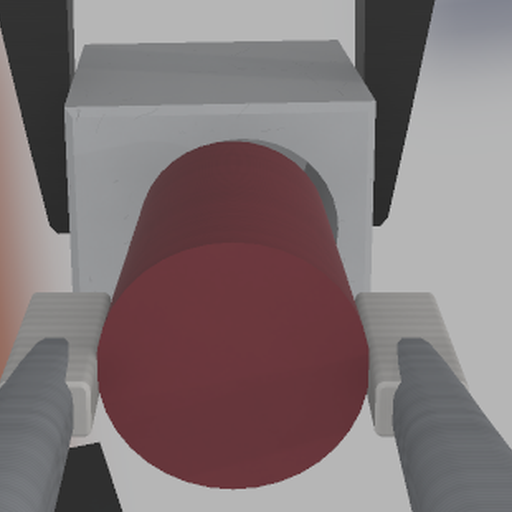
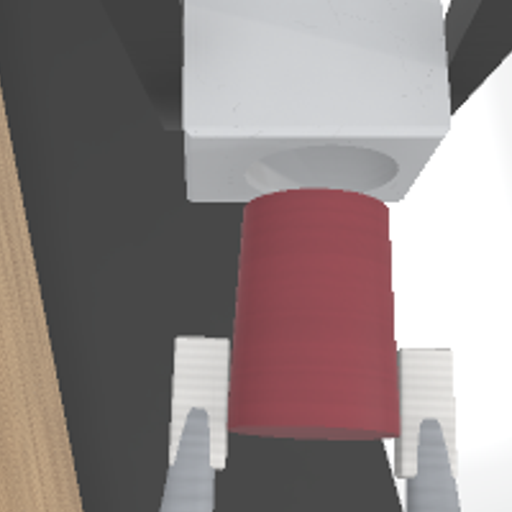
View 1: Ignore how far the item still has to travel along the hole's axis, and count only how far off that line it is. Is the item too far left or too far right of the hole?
left
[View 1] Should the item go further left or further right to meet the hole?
right
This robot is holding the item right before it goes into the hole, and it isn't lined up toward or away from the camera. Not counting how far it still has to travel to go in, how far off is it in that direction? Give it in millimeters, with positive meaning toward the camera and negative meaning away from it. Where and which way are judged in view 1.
+4.4 mm
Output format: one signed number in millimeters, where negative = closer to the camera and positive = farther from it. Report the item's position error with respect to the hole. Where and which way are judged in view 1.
-4.4
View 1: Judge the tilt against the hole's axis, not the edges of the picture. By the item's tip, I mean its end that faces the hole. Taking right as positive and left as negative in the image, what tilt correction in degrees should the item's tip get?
-2.9°
